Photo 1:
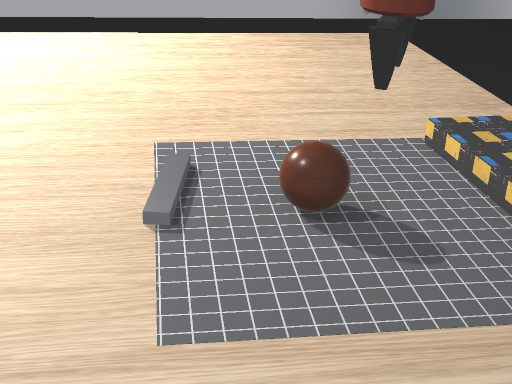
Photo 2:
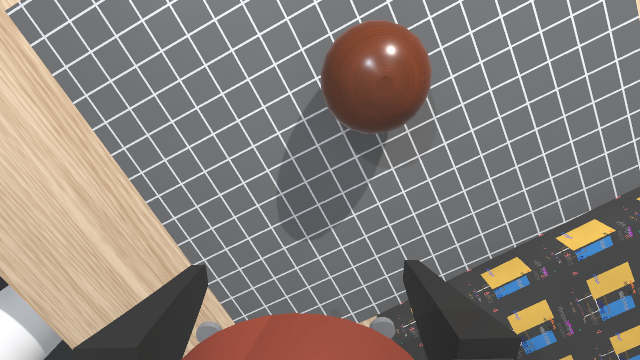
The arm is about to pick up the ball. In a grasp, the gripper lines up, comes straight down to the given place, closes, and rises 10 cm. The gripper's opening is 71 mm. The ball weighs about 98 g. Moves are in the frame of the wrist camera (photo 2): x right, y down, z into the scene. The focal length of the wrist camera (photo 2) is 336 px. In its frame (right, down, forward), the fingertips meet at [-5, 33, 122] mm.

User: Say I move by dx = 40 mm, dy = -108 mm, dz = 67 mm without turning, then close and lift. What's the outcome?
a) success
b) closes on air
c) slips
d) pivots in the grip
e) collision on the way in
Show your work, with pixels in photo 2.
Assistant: Open fingertips: [319, 48] and [445, 45]
Their height above the table: 52 mm
Way in: clear.
The fingers overlap it by 13 mm from their tips.
They meet a corner or a slope.
That's too steep for friction to hold.
Answer: c

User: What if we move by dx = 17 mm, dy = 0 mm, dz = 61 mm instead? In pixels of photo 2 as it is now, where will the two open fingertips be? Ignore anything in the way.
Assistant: [275, 242] and [405, 239]

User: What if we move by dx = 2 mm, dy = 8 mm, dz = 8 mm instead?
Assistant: [219, 289] and [403, 284]
